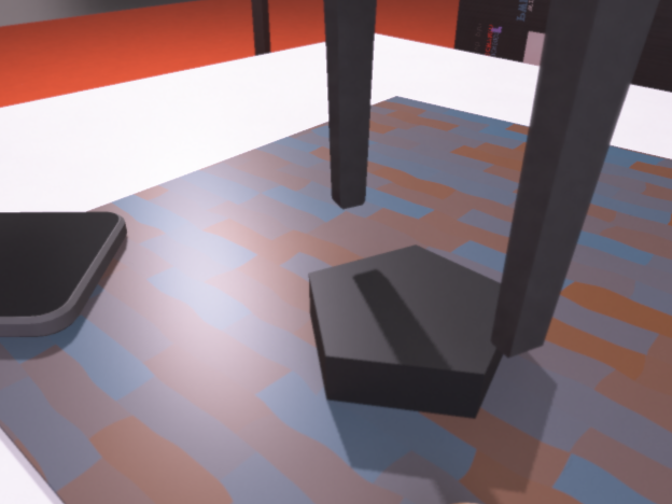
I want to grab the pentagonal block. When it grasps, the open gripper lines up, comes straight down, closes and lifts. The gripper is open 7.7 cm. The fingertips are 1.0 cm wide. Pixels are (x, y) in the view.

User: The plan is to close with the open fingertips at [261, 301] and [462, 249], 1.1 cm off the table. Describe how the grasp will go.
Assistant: It's held firmly, and lifts cleanly.
